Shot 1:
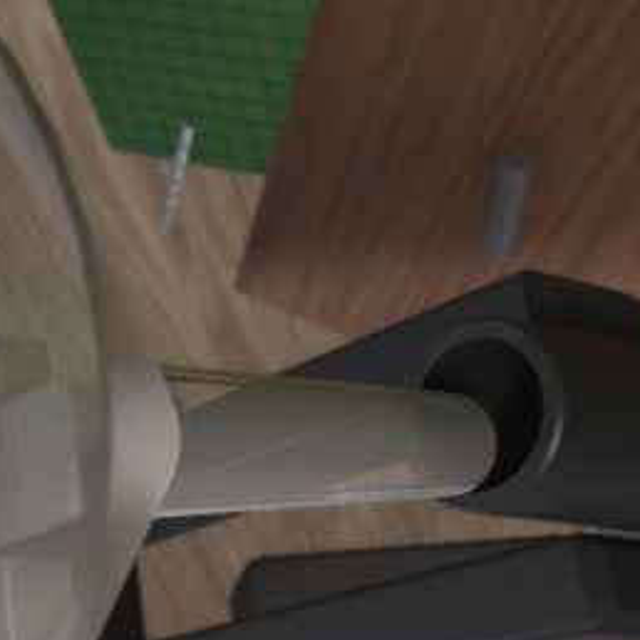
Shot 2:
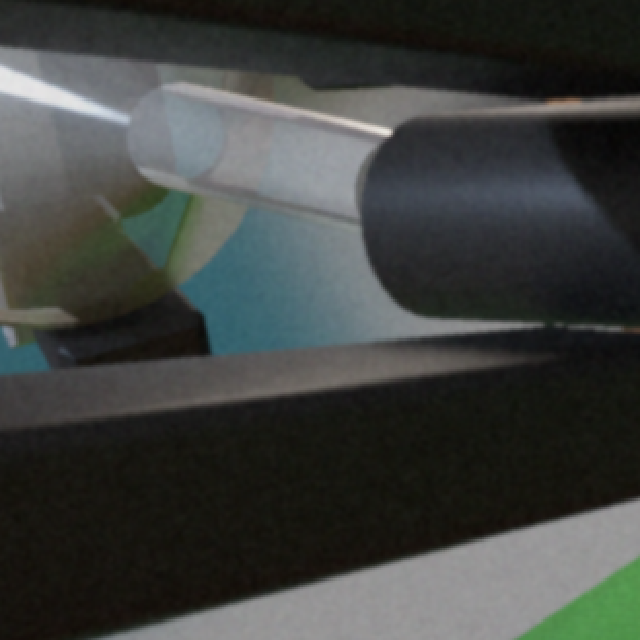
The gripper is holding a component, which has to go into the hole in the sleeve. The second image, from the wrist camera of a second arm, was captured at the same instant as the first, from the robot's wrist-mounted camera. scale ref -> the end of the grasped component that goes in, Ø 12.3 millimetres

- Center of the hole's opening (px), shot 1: (475,414)
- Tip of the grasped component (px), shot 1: (446,444)
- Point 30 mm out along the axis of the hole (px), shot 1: (227,376)
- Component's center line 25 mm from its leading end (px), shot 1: (293,442)
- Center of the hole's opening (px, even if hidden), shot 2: (435,215)
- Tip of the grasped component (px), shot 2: (402,189)
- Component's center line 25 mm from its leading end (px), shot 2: (273,158)
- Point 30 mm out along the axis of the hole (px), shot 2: (228,218)
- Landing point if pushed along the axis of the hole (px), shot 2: (415,188)
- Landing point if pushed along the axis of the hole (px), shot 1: (459,446)
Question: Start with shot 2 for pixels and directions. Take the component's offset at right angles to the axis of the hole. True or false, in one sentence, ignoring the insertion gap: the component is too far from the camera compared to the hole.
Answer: False, it is not too far from the camera.
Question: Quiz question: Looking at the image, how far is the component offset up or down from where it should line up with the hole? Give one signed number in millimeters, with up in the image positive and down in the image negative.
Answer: +2.5 mm
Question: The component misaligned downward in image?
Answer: No
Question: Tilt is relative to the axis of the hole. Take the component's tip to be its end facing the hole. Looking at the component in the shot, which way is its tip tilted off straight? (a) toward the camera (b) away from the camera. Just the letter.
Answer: a
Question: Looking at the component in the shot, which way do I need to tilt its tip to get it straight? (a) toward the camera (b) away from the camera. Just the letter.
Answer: b
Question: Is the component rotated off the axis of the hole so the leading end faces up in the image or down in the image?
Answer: Down
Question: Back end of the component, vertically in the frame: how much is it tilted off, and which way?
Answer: 9°, up
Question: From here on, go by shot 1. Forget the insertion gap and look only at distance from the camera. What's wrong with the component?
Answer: Too far from the camera.
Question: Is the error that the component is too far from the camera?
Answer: Yes
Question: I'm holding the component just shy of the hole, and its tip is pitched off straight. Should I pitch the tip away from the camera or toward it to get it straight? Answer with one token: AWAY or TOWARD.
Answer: TOWARD
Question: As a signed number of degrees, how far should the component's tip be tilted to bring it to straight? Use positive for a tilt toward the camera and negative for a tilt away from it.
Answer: +14°
